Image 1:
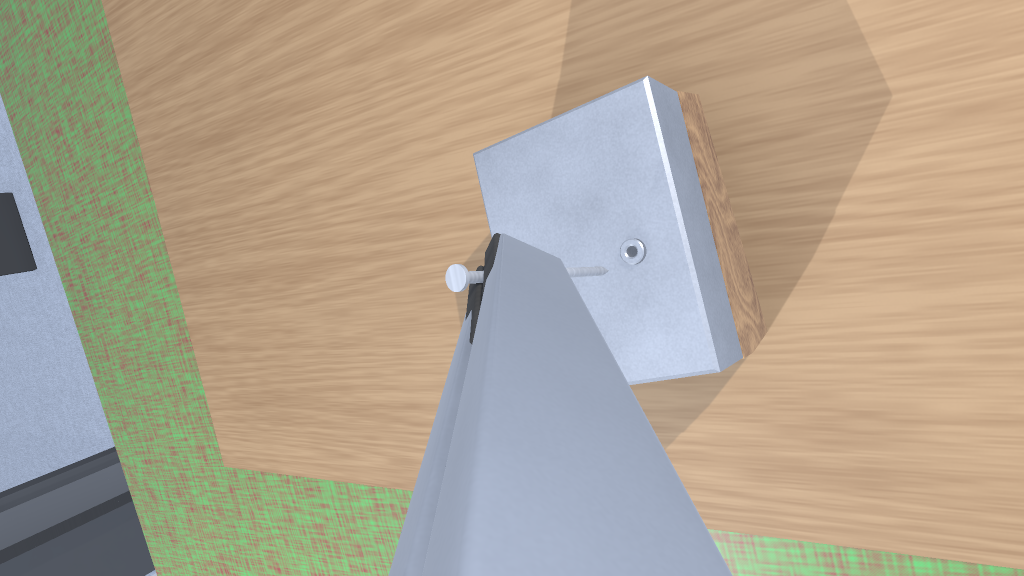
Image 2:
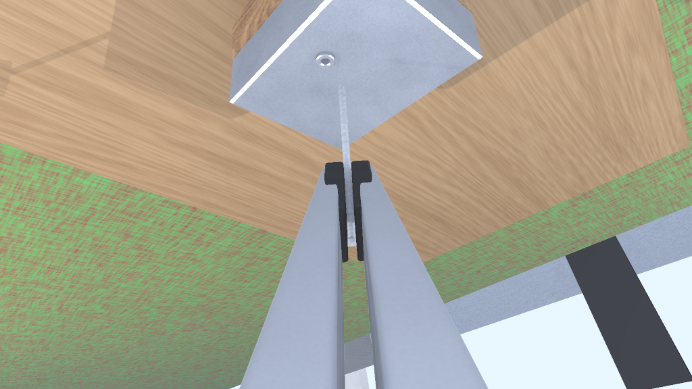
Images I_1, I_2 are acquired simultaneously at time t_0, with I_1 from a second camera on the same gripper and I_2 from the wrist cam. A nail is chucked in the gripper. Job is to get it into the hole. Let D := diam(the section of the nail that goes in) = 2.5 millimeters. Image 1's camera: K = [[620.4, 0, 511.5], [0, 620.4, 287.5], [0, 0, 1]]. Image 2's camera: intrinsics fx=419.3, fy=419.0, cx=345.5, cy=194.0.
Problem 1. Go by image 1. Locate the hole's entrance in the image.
(631, 251)

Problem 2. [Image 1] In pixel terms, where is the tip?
(608, 270)

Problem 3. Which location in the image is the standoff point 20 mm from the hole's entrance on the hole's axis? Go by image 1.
(600, 253)

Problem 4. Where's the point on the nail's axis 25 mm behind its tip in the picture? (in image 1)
(559, 273)

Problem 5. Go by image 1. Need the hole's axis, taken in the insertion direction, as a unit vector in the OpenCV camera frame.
[0.56, -0.07, 0.82]

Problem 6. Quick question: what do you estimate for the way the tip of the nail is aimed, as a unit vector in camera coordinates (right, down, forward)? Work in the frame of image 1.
[0.61, -0.05, 0.79]

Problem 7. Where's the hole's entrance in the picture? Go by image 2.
(325, 62)

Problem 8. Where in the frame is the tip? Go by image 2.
(341, 80)

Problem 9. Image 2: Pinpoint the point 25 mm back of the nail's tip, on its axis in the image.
(345, 139)

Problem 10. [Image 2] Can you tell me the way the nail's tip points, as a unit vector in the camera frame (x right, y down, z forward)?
[-0.06, -0.92, 0.38]

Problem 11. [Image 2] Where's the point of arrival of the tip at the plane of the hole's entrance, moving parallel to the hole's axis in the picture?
(340, 60)

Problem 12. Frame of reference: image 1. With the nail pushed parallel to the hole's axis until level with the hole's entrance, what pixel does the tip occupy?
(623, 269)

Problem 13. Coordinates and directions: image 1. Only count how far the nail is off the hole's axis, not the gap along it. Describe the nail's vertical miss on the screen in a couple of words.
Too far down

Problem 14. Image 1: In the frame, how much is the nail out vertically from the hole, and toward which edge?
4.9 mm, toward the bottom edge

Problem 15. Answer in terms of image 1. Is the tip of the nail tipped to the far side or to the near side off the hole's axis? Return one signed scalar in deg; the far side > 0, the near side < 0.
-3

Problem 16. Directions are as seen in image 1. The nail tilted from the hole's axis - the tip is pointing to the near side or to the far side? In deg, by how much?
near side, 3°

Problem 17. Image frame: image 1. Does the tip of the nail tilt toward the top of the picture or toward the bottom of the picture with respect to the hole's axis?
down

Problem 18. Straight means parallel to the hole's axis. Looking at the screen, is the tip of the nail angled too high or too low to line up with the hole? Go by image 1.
Too low

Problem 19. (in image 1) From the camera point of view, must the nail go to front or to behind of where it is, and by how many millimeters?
To front, 2.9 mm

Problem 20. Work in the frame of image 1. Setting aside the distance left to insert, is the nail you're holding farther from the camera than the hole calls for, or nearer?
Farther

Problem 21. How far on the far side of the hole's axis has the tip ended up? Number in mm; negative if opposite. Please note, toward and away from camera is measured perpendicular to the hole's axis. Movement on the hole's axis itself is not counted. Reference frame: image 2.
-0.8

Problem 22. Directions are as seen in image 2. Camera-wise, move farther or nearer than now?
Farther
